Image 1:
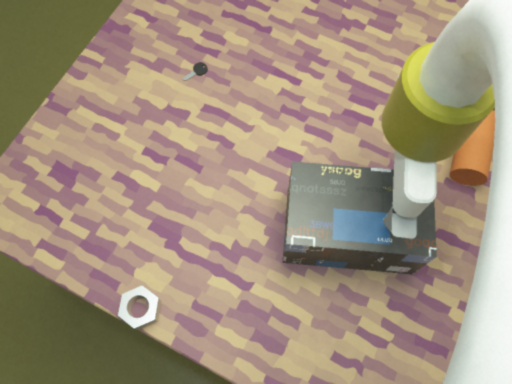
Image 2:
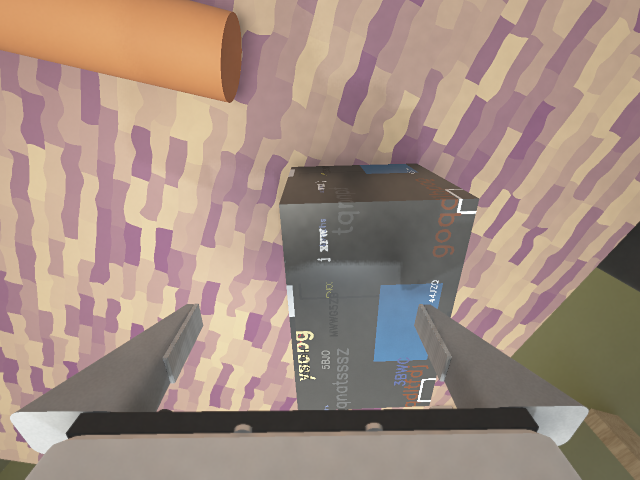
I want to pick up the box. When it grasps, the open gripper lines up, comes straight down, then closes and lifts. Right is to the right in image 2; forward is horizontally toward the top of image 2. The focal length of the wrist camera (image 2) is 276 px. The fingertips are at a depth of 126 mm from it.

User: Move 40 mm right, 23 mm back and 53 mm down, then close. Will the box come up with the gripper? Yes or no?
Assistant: No
